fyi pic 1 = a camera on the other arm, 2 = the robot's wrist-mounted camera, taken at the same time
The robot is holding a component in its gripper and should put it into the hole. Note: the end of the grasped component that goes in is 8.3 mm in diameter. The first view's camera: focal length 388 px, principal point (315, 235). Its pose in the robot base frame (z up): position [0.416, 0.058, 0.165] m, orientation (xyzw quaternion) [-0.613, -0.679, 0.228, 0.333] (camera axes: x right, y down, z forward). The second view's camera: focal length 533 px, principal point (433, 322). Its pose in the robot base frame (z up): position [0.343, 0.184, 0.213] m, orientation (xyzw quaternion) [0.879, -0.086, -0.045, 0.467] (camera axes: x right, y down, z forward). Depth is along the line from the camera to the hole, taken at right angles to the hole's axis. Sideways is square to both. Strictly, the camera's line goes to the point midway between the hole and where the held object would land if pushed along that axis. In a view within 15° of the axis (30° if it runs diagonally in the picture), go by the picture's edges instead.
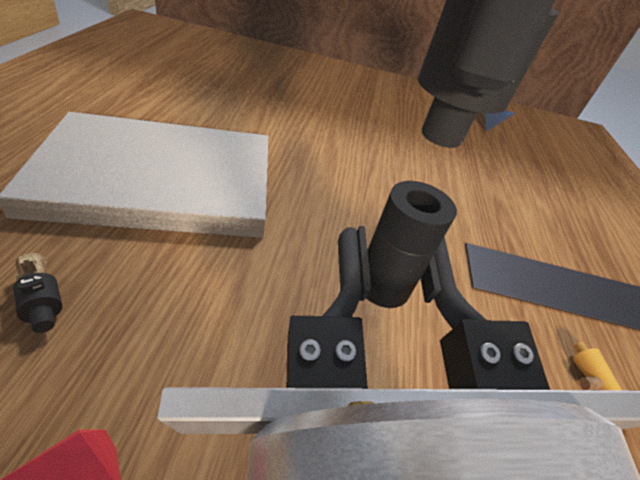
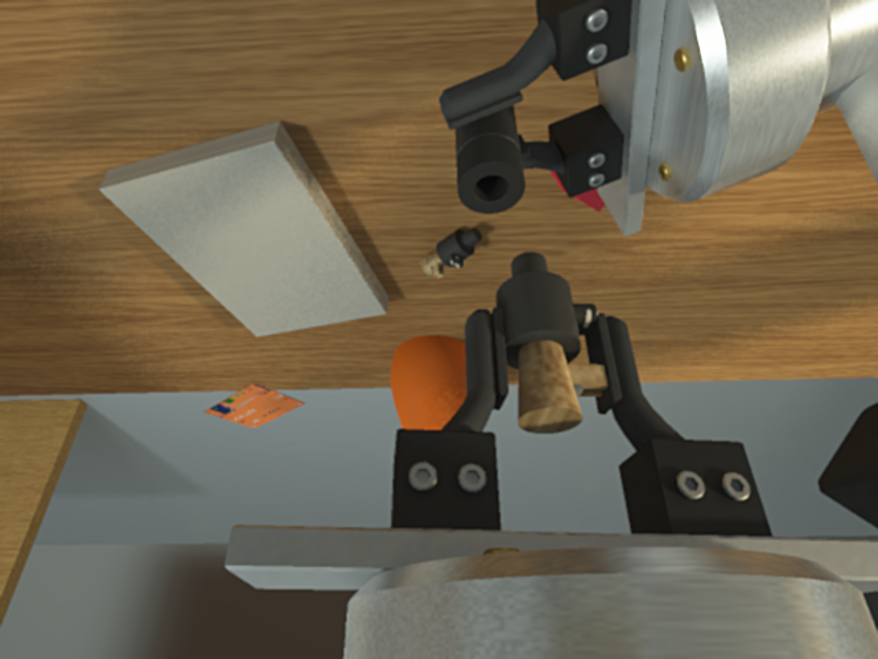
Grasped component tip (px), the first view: (441, 136)
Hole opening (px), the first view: (423, 201)
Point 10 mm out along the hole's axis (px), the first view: (440, 167)
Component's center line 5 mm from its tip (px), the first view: (451, 113)
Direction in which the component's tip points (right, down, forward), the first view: [-0.18, 0.71, 0.68]
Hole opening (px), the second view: (491, 189)
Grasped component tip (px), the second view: (528, 263)
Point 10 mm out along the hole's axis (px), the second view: (494, 218)
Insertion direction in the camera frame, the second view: [0.00, -0.82, 0.57]
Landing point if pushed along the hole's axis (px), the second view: (519, 202)
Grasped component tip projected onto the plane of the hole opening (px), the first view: (405, 215)

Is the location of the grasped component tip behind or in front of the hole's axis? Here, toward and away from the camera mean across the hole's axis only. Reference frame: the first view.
In front

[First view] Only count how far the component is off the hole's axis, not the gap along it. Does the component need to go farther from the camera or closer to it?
Farther from the camera, by 8 mm.
